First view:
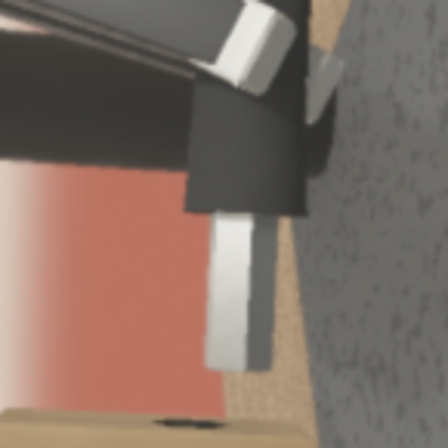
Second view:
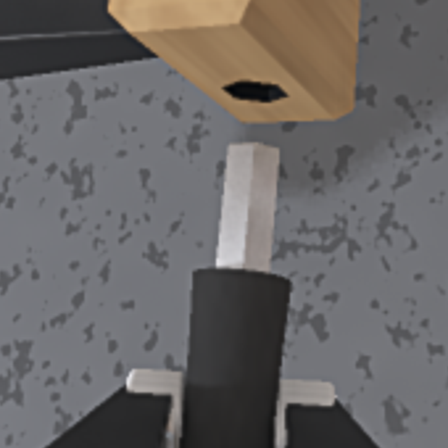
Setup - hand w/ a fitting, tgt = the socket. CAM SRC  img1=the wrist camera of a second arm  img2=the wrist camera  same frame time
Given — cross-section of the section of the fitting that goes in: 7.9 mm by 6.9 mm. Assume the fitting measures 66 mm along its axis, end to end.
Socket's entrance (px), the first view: [190, 423]
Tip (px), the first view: [238, 369]
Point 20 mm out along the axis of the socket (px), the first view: [198, 245]
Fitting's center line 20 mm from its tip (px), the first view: [246, 189]
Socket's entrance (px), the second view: [255, 91]
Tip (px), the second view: [254, 149]
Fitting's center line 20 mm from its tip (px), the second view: [240, 299]
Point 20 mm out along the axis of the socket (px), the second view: [240, 241]
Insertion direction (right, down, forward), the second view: [0.10, -0.94, 0.34]
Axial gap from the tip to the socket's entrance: 6.5 mm
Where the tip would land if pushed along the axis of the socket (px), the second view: [258, 104]
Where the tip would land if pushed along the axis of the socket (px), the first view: [235, 427]

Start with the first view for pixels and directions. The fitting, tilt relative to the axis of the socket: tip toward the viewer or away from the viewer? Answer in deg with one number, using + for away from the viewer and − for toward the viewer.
0.0

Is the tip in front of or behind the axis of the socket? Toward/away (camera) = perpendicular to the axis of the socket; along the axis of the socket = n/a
In front

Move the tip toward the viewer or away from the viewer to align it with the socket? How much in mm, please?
1.4 mm away

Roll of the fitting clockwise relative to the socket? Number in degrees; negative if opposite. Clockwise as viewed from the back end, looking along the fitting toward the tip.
23.0

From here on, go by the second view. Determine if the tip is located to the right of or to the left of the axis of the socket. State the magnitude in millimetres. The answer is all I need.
0.6 mm right
